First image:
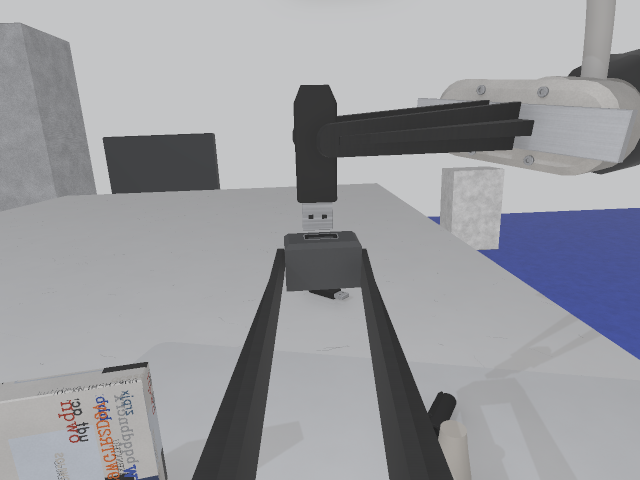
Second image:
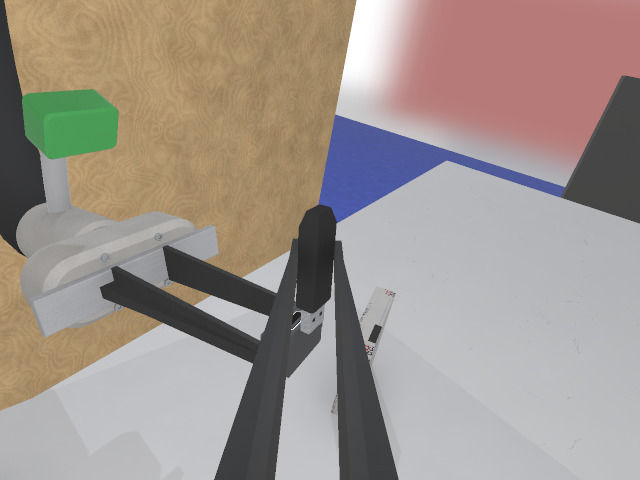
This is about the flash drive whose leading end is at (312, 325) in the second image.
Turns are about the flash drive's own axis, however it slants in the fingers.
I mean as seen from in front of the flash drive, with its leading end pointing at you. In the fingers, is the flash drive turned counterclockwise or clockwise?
Counterclockwise
